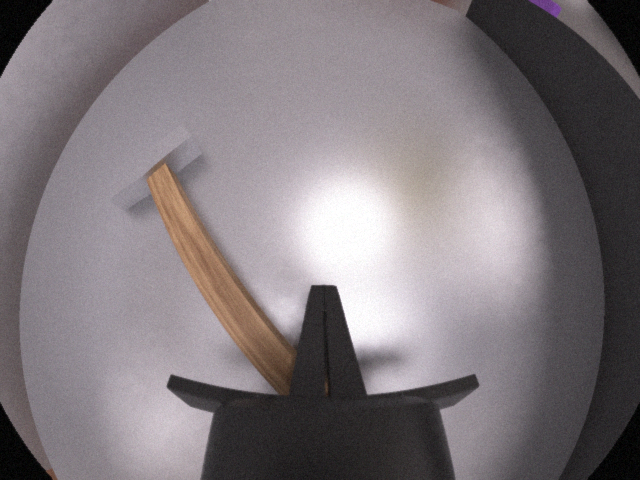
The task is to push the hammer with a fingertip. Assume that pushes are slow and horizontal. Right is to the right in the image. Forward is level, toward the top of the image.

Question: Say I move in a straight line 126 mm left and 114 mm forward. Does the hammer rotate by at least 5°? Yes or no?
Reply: Yes

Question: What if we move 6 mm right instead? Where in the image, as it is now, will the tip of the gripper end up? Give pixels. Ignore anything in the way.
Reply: [334, 288]

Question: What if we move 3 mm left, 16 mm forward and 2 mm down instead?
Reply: [318, 258]

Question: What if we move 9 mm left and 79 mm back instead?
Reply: [307, 424]
